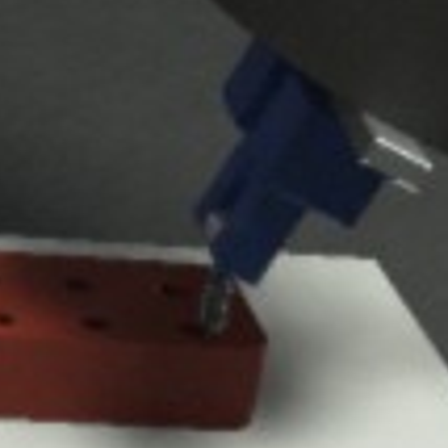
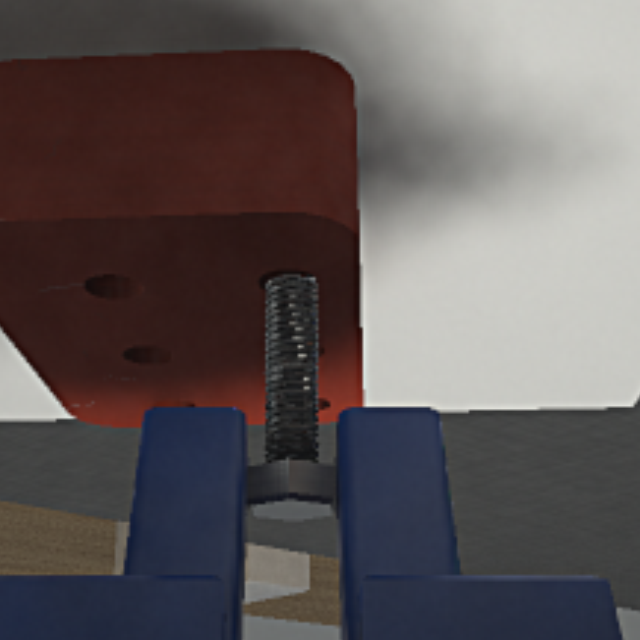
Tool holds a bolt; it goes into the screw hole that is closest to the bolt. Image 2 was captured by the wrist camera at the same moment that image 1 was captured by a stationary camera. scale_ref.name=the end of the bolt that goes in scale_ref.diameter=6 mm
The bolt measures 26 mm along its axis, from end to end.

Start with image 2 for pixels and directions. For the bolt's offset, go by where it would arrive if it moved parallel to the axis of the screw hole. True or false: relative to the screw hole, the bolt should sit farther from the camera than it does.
True
